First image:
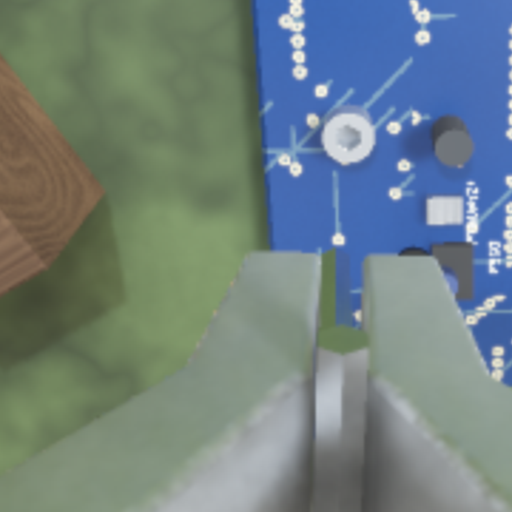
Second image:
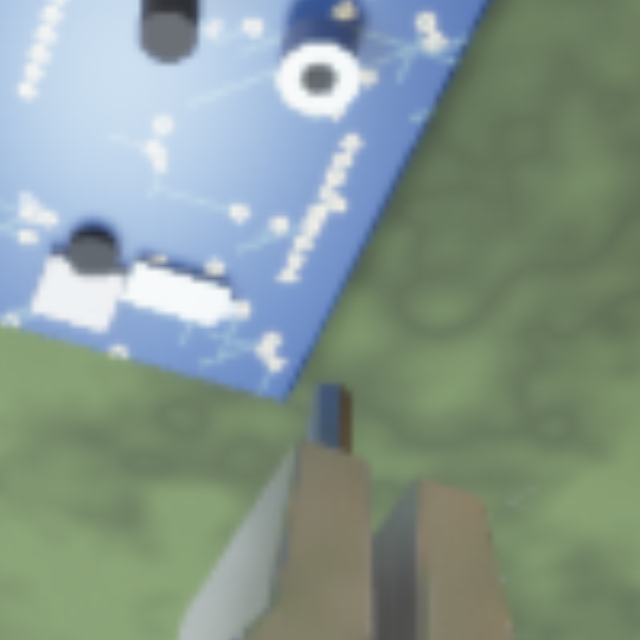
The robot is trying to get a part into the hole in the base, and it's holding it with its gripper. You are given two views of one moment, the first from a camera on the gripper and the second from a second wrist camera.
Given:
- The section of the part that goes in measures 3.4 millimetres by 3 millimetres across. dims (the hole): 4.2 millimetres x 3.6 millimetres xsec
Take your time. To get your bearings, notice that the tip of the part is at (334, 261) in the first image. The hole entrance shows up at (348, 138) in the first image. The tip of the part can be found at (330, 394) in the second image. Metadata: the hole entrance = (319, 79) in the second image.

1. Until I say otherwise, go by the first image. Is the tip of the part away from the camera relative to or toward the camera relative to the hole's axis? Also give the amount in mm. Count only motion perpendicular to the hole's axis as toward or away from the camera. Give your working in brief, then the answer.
The first image: leading end at (334, 261), hole at (348, 138)
The second image: leading end at (330, 394), hole at (319, 79)
Let g be the gap along the axis, d the offset away from the first image's camera, and s the offset to the right in the first image
s ≈ -1.1 mm
In the first image it looks 12.8 mm out along the axis: 0.31 g + 0.95 d + 0.01 s = 12.8
In the second image it looks 25.4 mm out along the axis: 0.56 g - 0.75 d - 0.36 s = 25.4
Solving: g = 43.6 mm, d = -0.8 mm
Answer: toward, 0.8 mm

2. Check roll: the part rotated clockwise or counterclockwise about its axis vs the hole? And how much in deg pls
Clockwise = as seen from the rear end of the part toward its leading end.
Hard to tell from this view: somewhere between 8° clockwise and 23° counterclockwise. A closer look or another angle would help.

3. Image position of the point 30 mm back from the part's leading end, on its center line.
(336, 445)

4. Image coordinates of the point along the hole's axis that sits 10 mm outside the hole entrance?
(347, 160)

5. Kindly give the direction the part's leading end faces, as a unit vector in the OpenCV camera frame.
[-0.04, -0.35, 0.94]

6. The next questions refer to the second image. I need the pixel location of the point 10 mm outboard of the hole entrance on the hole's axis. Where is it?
(319, 140)

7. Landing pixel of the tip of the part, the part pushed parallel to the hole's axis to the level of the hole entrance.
(327, 88)

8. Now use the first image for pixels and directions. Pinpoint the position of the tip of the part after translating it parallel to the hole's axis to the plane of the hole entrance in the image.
(341, 134)
